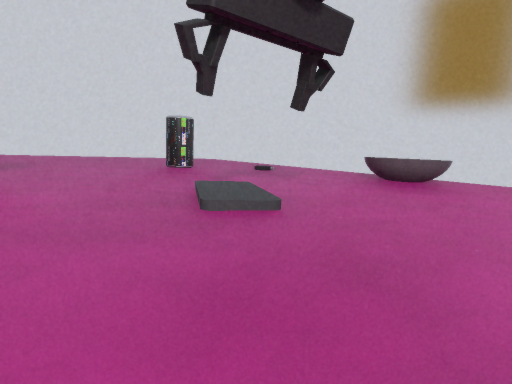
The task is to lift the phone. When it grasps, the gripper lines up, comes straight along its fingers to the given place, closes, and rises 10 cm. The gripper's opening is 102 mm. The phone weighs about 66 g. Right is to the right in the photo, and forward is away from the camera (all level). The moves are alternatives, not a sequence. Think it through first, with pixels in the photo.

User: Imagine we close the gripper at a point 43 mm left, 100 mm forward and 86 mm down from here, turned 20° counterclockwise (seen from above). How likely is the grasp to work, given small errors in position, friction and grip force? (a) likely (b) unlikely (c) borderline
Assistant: Open fingertips: (193, 181) and (243, 177)
Their height above the table: 8 mm
Way in: a finger hits the phone at (197, 182).
Answer: b

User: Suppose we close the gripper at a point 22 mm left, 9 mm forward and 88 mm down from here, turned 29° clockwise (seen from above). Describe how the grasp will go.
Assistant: Open fingertips: (180, 189) and (278, 191)
Their height above the table: 7 mm
Way in: clear.
The fingers overlap it by 5 mm from their tips.
Width at the pads: 69 mm
Once gripped, the pads press on it about 10° from head-on.
Weight: about 66 g
Center of mass: (230, 192)
The pads can hold that.
Answer: It's held firmly, and lifts cleanly.

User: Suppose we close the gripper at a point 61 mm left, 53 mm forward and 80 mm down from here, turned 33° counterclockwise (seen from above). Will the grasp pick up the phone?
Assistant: Open fingertips: (176, 180) and (220, 174)
Their height above the table: 14 mm
Way in: clear.
Between the pads: nothing. They close 3 mm short of it.
Answer: No

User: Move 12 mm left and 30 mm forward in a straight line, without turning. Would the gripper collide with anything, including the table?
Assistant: Path of the gripper's tip: (255, 102) to (244, 106)
Height above the table: 95 mm to 95 mm
Nothing is in the way.
Answer: No.

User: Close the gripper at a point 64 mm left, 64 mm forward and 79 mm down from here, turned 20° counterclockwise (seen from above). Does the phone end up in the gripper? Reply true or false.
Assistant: Open fingertips: (167, 177) and (226, 173)
Their height above the table: 15 mm
Way in: clear.
Between the pads: nothing. They close 5 mm short of it.
Answer: false

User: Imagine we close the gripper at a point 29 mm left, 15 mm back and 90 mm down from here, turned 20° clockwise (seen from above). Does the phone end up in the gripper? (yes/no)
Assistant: Open fingertips: (166, 195) and (271, 195)
Their height above the table: 5 mm
Way in: clear.
The fingers overlap it by 7 mm from their tips.
Width at the pads: 70 mm
Once gripped, the pads press on it about 5° from head-on.
Weight: about 66 g
Center of mass: (230, 192)
The pads can hold that.
Answer: yes

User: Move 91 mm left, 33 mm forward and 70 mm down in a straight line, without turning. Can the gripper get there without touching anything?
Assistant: Path of the gripper's tip: (255, 102) to (171, 168)
Height above the table: 95 mm to 25 mm
Nothing is in the way.
Answer: Yes

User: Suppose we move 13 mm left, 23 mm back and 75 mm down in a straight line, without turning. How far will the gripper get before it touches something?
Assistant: Path of the gripper's tip: (255, 102) to (238, 181)
Height above the table: 95 mm to 20 mm
Nothing is in the way.
Answer: All the way
